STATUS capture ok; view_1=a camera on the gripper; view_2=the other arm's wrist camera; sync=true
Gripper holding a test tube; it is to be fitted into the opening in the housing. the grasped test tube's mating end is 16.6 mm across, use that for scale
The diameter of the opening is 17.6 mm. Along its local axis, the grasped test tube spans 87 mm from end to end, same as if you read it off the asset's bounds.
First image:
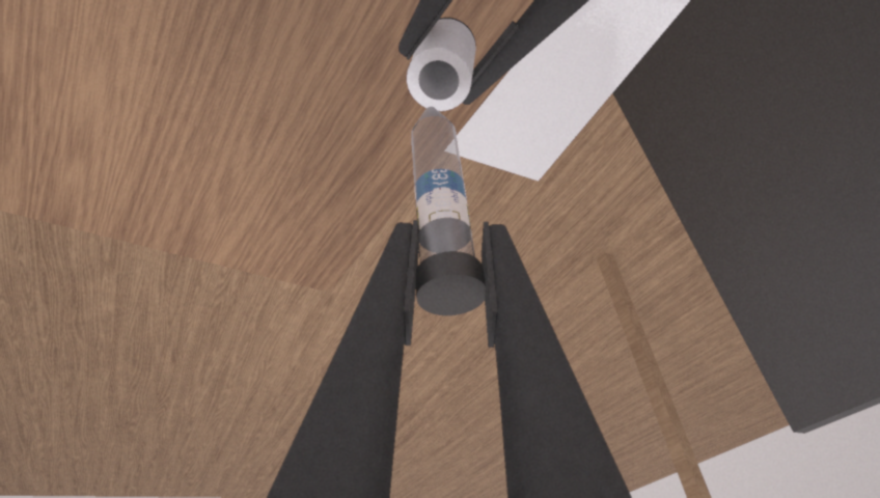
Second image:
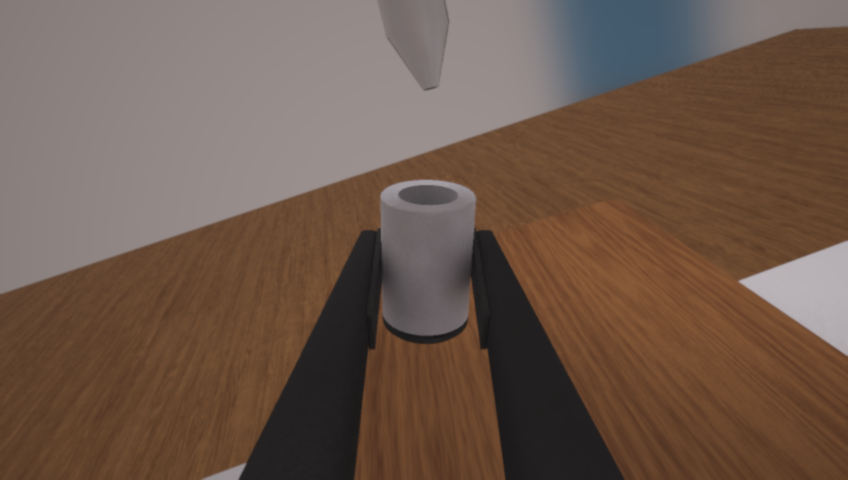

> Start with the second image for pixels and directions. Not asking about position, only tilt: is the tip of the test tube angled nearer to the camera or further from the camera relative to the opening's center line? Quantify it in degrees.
2 degrees nearer
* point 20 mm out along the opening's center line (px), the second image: [429, 125]
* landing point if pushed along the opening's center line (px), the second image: [428, 194]
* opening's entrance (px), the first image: [438, 80]
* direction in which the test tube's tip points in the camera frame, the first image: [-0.07, -0.76, 0.64]
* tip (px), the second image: [430, 88]
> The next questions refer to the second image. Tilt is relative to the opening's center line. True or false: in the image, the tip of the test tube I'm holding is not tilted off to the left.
True
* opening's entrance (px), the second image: [428, 194]
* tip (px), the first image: [430, 110]
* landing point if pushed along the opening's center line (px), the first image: [438, 80]
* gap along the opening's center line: 30.0 mm
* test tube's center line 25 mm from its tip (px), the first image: [435, 152]
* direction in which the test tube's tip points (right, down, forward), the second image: [0.23, 0.89, 0.38]
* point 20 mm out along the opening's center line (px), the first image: [433, 100]
